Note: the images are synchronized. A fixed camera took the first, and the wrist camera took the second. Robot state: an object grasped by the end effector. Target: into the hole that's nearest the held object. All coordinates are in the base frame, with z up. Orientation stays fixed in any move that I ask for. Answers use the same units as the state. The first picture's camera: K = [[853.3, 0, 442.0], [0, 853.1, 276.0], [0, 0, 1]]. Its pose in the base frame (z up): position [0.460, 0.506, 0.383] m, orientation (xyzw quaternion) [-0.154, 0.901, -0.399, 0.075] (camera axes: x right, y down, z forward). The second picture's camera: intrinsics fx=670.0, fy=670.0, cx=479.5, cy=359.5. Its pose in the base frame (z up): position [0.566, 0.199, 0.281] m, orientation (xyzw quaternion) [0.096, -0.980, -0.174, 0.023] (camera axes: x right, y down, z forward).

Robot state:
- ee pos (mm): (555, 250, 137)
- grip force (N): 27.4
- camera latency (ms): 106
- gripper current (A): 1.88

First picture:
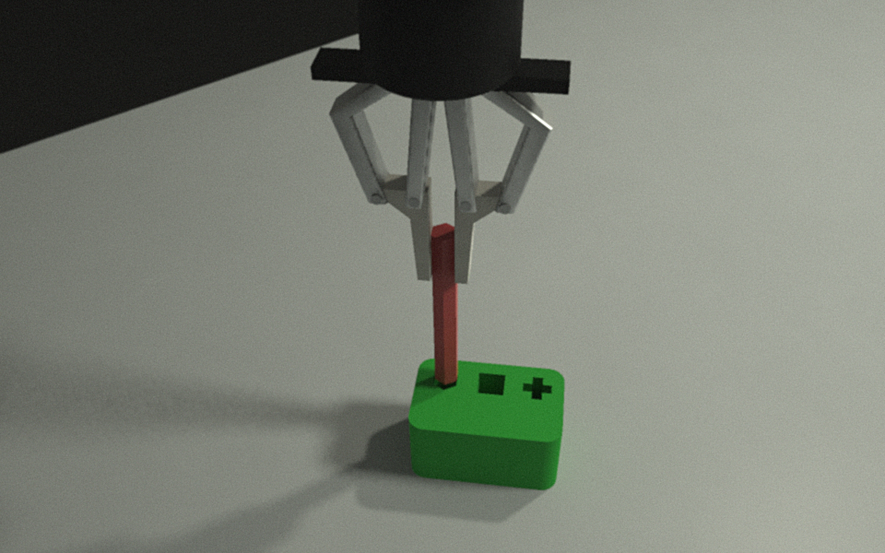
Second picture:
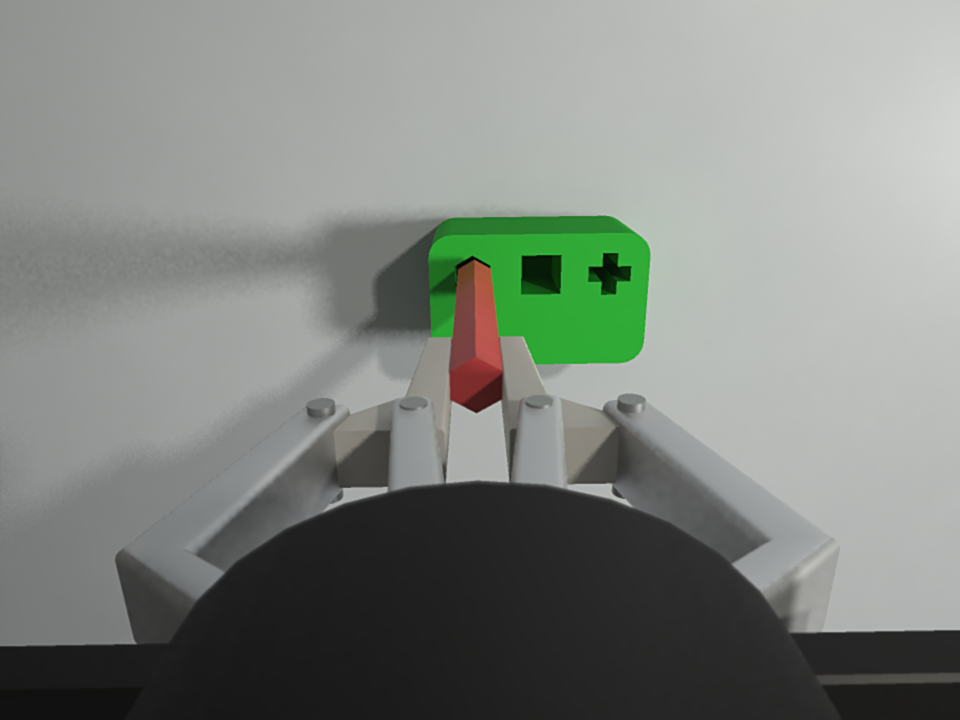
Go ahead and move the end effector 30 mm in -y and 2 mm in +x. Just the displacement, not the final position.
(2, -30, 0)
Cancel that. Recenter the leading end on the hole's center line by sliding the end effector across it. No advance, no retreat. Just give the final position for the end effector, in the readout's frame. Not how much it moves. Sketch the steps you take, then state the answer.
Now at (555, 250, 137)
Move by (1, 0, 0)
x: 555 + 1 = 556
y: 250 + 0 = 250
z: 137 + 0 = 137
Answer: (556, 250, 137)
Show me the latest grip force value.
27.4 N
